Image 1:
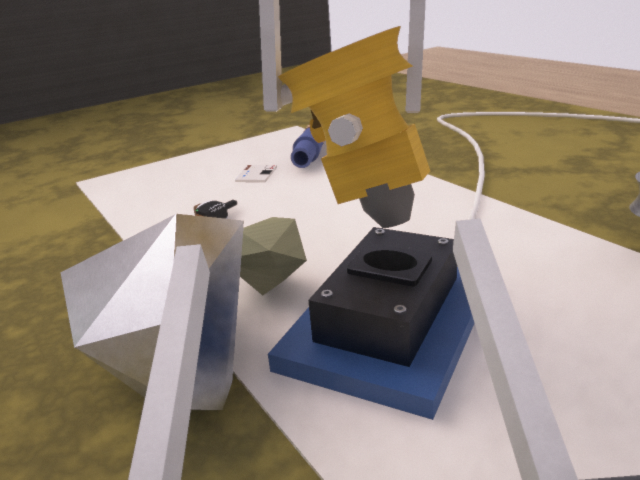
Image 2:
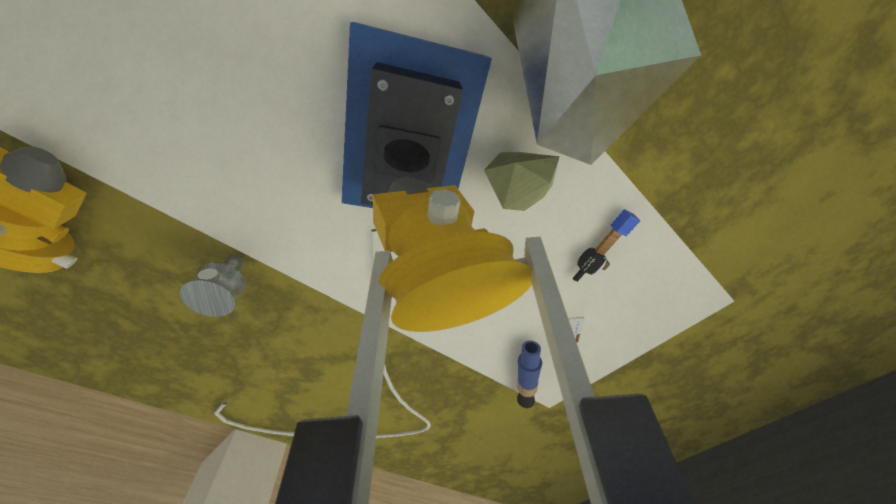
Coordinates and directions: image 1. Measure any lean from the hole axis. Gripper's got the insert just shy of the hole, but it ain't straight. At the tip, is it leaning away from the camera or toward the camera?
Toward
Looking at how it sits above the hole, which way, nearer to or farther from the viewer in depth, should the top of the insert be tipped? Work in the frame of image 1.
Toward the viewer
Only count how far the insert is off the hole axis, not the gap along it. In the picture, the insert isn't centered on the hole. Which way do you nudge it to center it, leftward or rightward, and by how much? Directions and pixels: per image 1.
Leftward, 2.8 mm
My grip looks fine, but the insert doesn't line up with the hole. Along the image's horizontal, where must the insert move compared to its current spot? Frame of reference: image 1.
To the left of it.
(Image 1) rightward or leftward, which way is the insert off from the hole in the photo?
rightward
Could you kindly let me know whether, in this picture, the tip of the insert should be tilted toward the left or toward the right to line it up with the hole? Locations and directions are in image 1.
The tip should be tilted toward the left.
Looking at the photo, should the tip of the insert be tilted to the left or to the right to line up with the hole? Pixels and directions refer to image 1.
To the left.
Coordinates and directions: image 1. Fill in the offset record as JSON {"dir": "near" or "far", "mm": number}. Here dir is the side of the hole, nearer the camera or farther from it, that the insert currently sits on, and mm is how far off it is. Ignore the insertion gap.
{"dir": "far", "mm": 9.1}
